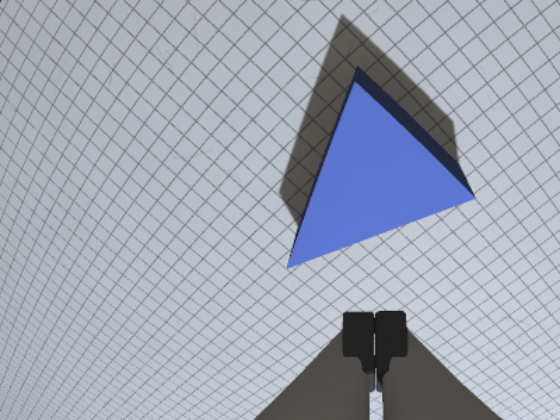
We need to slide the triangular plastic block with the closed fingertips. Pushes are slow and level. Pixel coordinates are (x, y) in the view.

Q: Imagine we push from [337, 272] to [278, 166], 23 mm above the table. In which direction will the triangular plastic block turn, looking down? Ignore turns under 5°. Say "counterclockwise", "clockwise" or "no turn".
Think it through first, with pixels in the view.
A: In the view, it goes mostly up.
The center of mass is at [370, 170].
The push's line passes left of the center of mass.
Pushing up, left of the center of mass, turns it clockwise.
Answer: clockwise
